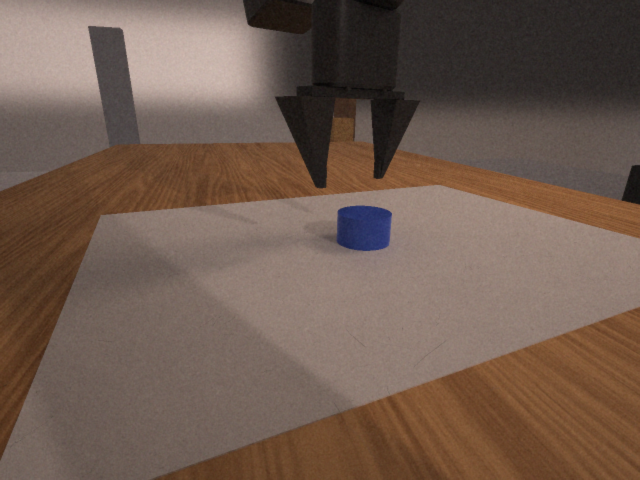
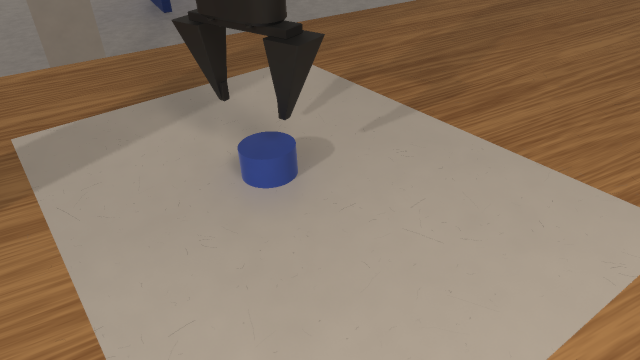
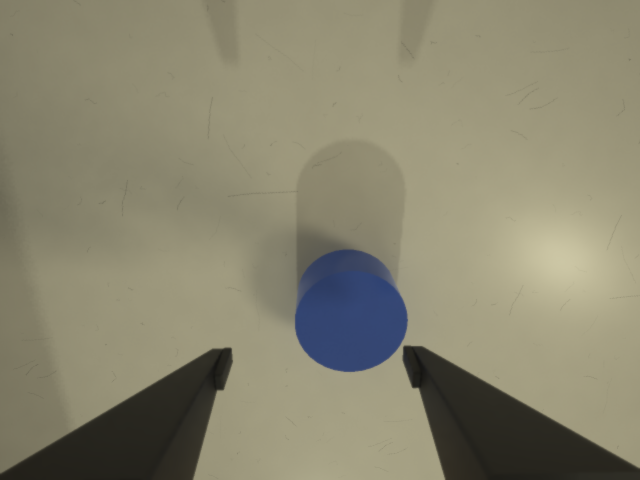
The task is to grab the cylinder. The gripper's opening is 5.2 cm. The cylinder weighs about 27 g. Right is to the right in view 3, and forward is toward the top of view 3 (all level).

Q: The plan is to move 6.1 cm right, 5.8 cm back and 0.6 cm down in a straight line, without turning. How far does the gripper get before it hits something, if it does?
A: All the way
